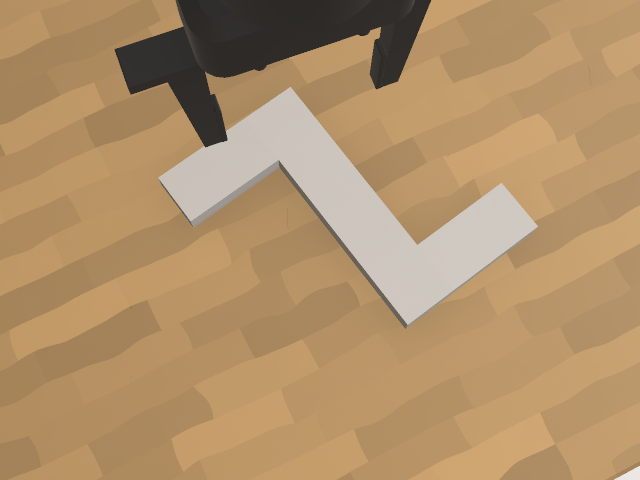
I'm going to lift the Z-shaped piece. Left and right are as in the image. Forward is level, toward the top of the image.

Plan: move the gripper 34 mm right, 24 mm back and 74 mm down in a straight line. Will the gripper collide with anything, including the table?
No
